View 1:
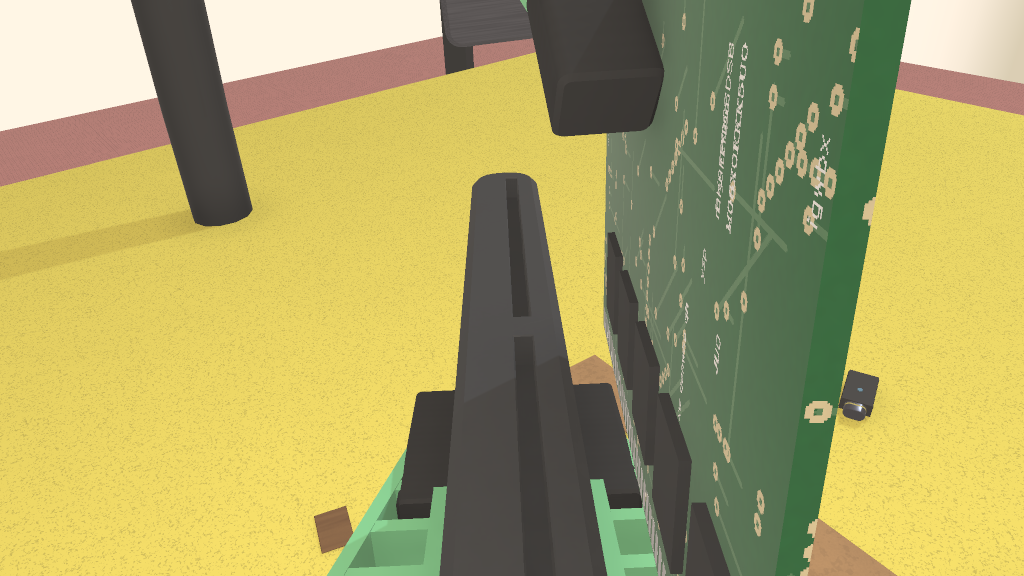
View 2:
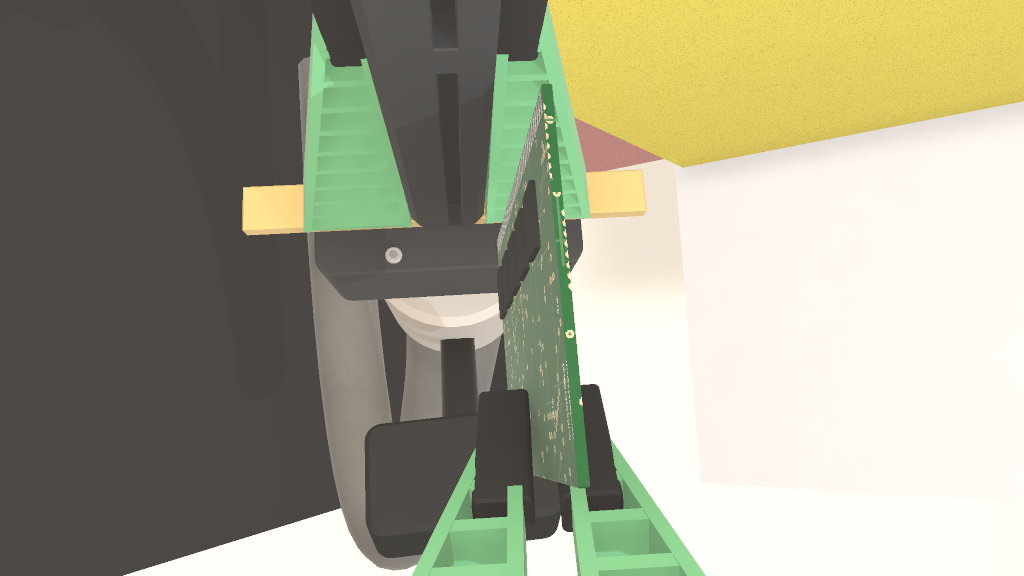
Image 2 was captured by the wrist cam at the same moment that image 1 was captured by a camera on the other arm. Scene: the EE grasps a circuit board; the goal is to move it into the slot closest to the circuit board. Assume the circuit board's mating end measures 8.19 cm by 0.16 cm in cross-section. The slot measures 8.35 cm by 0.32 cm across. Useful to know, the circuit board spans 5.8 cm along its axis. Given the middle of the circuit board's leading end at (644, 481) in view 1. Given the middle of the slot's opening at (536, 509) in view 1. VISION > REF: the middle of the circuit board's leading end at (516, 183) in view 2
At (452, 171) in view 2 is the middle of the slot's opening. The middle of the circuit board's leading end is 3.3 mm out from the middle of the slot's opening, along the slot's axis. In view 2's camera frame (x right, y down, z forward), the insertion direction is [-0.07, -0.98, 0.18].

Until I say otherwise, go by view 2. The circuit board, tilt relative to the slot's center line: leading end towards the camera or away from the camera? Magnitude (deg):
Away, 2 degrees
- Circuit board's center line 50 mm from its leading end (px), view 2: (536, 432)
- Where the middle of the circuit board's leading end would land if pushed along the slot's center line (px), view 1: (642, 502)
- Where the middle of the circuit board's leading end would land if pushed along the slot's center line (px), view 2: (515, 168)
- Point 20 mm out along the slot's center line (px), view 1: (531, 369)
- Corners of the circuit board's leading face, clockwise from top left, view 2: (539, 89), (550, 89), (503, 238), (497, 238)
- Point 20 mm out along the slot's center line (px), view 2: (458, 267)
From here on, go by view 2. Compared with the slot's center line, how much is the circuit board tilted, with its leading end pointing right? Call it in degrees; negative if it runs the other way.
0
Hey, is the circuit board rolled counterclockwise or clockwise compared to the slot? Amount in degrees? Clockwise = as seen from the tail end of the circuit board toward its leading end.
Clockwise, 2 degrees
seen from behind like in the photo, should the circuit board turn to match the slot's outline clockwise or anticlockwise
anticlockwise
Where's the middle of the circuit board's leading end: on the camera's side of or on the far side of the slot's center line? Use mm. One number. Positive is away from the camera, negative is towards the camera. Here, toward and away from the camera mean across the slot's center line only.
0.2
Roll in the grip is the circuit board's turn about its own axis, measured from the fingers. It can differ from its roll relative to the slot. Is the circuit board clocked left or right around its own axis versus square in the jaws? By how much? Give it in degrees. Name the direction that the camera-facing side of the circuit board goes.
Right, 8 degrees
